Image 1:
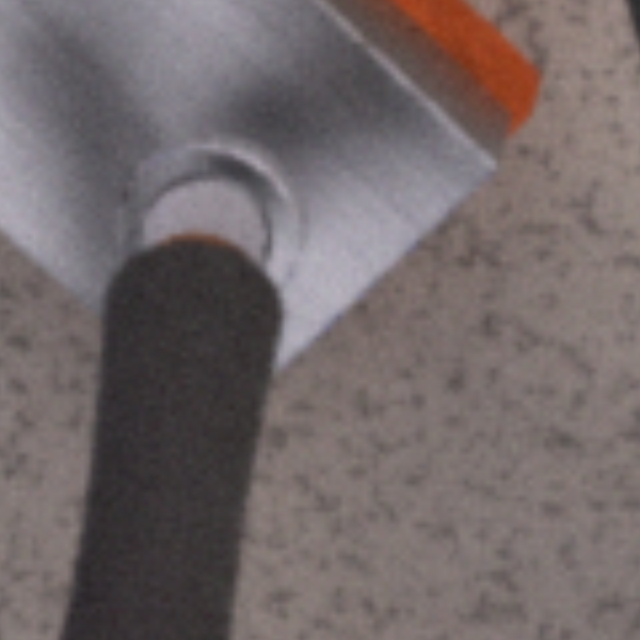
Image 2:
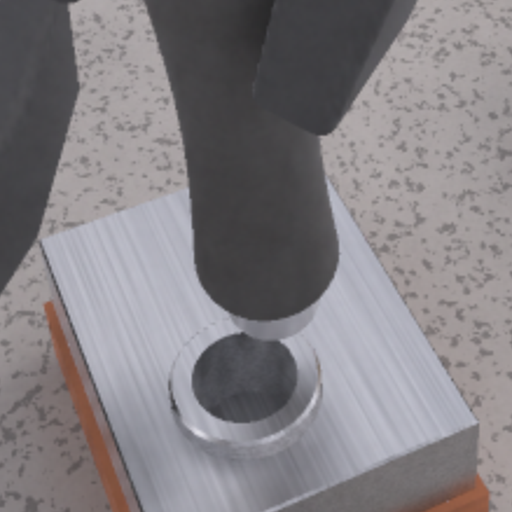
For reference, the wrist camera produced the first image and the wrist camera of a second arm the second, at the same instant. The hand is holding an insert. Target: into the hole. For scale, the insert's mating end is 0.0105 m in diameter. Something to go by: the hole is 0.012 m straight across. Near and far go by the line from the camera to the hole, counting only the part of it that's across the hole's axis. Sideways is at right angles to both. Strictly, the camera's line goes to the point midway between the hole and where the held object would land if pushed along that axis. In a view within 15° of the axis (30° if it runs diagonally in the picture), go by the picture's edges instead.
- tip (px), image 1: [205, 229]
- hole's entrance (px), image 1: [207, 235]
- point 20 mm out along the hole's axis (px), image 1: [158, 329]
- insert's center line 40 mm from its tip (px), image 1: [158, 554]
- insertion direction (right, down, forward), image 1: [0.26, -0.54, 0.80]
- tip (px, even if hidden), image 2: [272, 296]
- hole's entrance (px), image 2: [244, 376]
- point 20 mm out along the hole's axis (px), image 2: [231, 261]
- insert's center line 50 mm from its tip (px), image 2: [239, 51]
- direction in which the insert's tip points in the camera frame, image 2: [0.02, 0.59, 0.81]
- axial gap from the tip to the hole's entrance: 10 mm
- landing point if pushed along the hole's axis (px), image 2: [277, 349]
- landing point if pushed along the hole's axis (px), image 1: [227, 187]
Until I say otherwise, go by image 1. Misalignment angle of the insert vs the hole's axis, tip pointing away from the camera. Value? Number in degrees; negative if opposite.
-9
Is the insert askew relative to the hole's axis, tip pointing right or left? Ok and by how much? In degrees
left, 12 degrees
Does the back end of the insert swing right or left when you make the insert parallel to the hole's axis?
left
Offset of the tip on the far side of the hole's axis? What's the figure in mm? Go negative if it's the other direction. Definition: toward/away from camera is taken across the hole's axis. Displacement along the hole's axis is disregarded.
-5
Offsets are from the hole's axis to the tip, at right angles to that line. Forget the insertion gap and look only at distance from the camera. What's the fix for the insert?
Move it away from the camera.
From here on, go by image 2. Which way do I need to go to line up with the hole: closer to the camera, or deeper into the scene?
Closer to the camera.
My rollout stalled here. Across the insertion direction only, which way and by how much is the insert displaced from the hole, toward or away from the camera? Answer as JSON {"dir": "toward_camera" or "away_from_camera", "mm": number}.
{"dir": "away_from_camera", "mm": 3}
